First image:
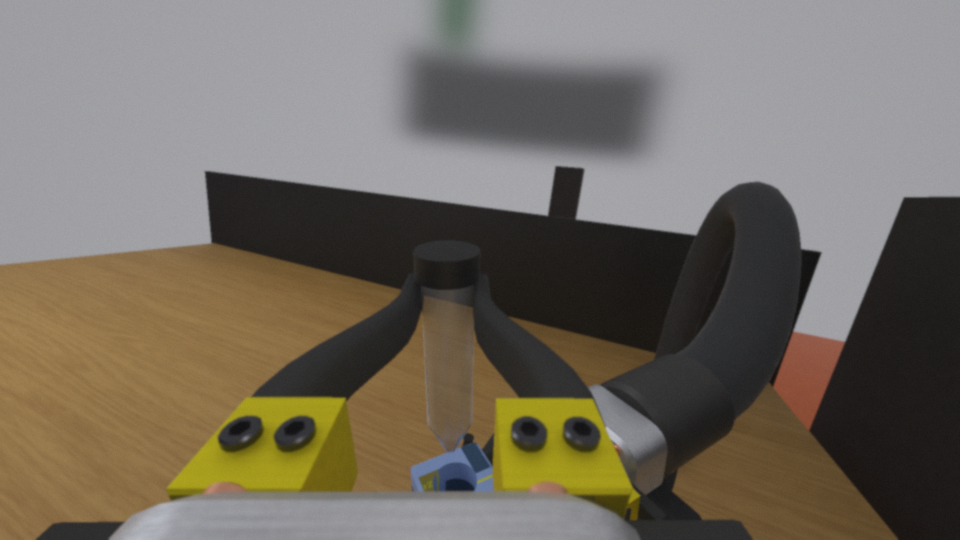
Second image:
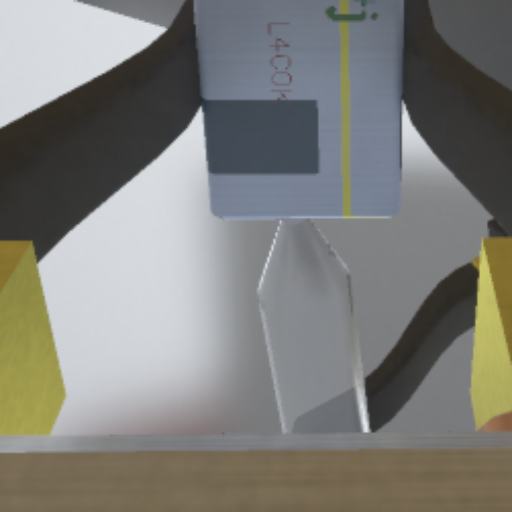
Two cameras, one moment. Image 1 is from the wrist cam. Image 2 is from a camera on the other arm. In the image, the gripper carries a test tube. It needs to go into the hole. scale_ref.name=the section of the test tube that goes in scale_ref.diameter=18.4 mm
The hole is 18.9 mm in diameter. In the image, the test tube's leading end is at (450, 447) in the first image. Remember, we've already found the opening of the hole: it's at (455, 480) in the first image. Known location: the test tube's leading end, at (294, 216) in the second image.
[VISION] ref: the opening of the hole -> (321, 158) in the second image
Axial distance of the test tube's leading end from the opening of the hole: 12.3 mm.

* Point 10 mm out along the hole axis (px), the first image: (454, 462)
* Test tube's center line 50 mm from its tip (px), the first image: (448, 350)
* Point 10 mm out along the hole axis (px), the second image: (322, 204)
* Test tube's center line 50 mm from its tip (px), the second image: (323, 408)
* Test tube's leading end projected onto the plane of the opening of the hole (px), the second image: (291, 159)
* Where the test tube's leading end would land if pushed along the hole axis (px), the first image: (451, 470)

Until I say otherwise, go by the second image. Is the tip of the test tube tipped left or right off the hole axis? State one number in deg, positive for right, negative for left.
-5

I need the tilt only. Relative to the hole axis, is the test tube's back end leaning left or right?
Right

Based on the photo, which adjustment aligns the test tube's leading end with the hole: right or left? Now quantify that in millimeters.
Right, 5.4 mm

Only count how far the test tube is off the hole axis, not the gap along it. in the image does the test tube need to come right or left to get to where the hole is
right

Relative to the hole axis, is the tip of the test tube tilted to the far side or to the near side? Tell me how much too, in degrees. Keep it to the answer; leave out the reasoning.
Near side, 2°

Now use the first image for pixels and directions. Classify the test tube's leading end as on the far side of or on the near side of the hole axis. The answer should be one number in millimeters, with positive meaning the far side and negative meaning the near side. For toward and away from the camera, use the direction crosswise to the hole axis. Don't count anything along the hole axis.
5.2

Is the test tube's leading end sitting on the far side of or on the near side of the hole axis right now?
Far side

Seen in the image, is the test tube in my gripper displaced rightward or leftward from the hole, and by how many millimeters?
Leftward, 1.6 mm

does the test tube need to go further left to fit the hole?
no
